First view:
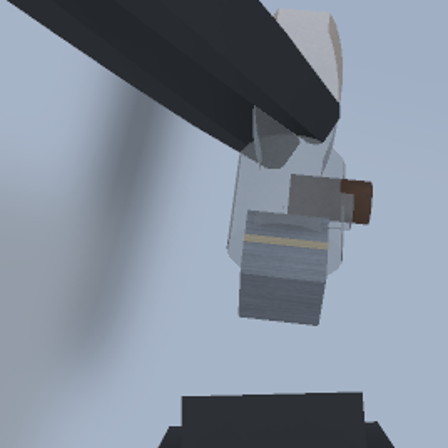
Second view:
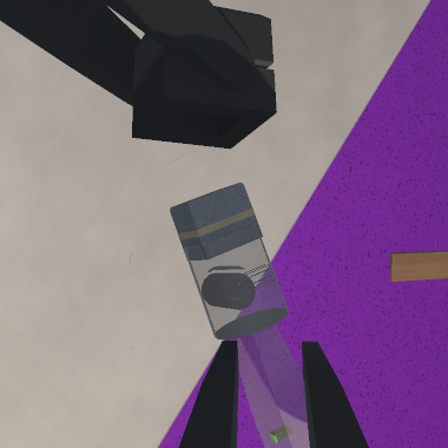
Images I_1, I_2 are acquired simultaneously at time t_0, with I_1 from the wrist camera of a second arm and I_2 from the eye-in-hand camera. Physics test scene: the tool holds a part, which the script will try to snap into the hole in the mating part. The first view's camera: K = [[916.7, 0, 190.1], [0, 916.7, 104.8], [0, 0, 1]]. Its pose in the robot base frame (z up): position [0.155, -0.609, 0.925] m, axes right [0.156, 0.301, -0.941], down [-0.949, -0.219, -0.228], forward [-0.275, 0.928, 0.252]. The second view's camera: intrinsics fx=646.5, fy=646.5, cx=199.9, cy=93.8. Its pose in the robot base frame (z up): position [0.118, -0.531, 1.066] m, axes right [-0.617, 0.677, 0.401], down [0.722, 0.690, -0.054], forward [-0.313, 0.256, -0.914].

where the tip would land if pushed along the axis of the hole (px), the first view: (286, 400)
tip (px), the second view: (204, 195)
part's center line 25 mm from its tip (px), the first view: (290, 176)
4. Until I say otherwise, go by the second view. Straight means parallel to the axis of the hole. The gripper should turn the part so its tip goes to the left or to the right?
So the tip goes to the right.
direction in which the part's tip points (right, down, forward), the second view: [-0.34, -0.93, 0.13]
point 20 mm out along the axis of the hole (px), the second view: (202, 217)
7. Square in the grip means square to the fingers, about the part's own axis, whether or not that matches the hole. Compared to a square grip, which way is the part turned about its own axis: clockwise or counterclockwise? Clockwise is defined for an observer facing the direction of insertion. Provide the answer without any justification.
clockwise
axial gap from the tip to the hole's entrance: 14.6 mm
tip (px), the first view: (280, 300)
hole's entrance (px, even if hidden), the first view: (271, 399)
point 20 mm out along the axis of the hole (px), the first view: (264, 264)
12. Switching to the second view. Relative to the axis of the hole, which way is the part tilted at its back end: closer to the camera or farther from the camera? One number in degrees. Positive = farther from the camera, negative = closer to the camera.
16
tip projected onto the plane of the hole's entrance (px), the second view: (204, 129)
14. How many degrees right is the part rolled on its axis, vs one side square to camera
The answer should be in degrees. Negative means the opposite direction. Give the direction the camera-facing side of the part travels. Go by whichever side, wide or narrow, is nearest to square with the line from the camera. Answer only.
21
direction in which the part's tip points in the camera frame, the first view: [-0.14, 0.71, -0.69]
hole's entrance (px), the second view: (200, 125)
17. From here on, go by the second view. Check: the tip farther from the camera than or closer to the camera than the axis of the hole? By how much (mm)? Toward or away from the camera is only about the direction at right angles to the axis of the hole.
2.6 mm farther
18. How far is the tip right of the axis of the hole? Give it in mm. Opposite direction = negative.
0.7
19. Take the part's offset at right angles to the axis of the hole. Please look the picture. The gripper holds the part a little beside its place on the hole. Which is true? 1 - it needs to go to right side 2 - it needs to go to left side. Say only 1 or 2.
2
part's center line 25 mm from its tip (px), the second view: (246, 310)
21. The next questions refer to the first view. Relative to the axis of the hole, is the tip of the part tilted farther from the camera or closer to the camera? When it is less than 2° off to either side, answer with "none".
closer
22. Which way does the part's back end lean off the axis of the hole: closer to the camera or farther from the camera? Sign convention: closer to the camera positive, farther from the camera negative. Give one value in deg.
-24
